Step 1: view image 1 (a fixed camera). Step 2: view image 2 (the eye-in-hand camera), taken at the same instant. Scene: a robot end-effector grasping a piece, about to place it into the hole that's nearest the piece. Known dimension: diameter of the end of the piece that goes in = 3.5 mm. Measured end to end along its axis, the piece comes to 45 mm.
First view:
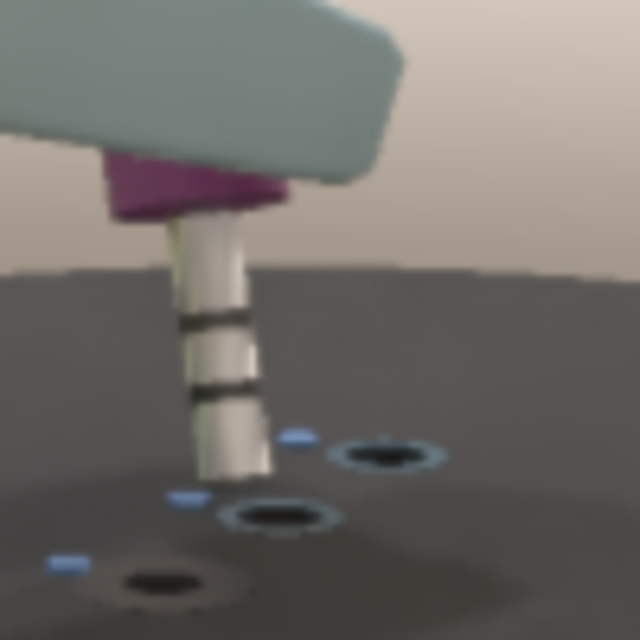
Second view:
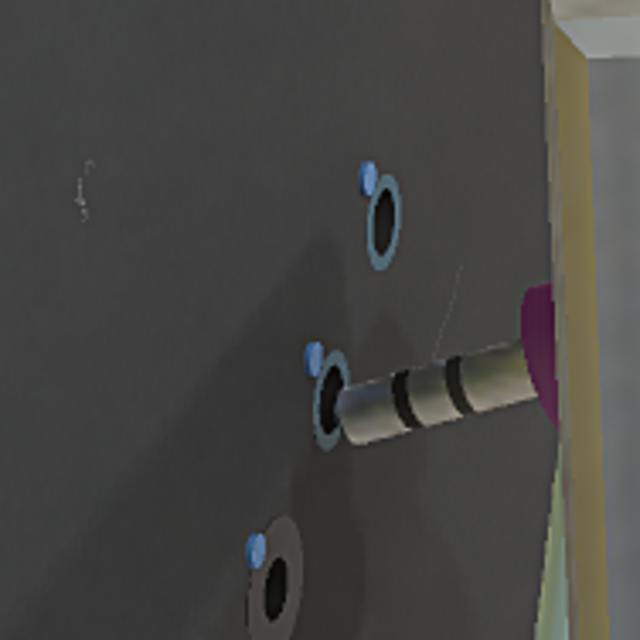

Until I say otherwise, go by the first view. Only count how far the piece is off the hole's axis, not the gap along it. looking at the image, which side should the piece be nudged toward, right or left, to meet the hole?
right
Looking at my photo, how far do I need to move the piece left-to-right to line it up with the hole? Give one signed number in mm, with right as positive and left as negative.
+2.0 mm
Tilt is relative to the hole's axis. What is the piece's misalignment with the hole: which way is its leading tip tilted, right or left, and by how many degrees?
Right, 7 degrees
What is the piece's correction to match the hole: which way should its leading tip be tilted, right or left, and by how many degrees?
Left, 7 degrees
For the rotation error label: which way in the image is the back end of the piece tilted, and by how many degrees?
Left, 7°
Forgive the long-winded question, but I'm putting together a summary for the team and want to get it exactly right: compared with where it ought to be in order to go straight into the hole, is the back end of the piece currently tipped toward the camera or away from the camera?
Away
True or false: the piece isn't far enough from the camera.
True
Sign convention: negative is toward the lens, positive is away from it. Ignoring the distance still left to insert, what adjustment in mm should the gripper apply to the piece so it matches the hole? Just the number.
1.1
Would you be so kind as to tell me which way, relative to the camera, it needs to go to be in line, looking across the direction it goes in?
Away from the camera
